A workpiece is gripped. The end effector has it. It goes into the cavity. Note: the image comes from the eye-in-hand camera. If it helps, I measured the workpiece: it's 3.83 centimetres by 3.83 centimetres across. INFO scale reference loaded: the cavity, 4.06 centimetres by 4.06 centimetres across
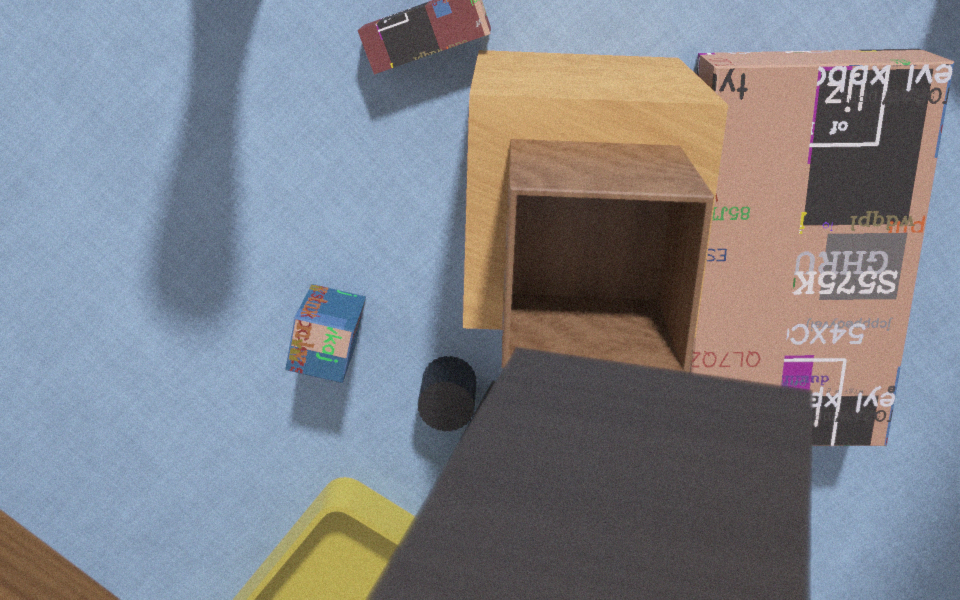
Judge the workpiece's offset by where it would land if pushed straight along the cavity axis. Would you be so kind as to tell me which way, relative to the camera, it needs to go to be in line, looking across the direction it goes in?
Away from the camera

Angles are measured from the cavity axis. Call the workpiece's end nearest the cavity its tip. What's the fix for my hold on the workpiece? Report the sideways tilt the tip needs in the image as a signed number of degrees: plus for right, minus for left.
-17°

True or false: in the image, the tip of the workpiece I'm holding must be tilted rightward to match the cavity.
False

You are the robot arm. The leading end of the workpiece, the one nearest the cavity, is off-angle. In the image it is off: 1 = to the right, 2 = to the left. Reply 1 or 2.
1

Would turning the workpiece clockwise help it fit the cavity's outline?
Yes.
